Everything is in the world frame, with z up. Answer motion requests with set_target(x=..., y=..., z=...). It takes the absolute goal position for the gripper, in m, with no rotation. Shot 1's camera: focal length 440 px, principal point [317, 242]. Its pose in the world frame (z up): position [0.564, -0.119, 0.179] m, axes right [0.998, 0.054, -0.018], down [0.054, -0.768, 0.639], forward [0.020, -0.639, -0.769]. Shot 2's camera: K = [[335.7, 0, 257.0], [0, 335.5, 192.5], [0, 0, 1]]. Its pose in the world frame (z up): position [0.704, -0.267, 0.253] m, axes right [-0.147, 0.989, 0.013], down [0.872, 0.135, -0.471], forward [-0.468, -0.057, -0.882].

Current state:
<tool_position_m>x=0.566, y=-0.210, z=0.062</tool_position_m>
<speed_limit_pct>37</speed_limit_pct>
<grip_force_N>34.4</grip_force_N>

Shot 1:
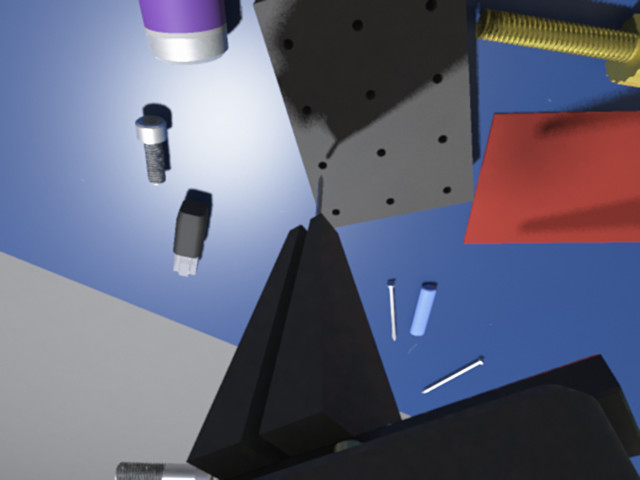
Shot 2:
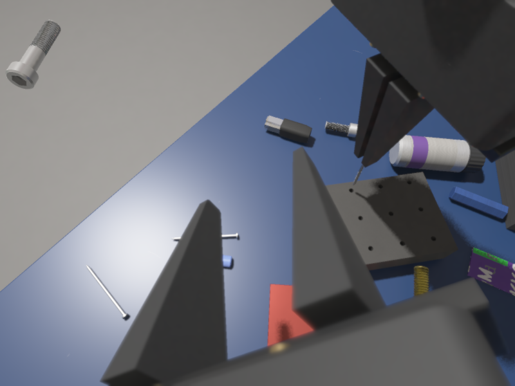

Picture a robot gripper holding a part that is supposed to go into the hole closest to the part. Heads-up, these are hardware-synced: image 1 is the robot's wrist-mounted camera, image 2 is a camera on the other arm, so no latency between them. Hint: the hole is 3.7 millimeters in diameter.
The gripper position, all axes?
x=0.566, y=-0.210, z=0.062
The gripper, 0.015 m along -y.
set_target(x=0.566, y=-0.225, z=0.062)
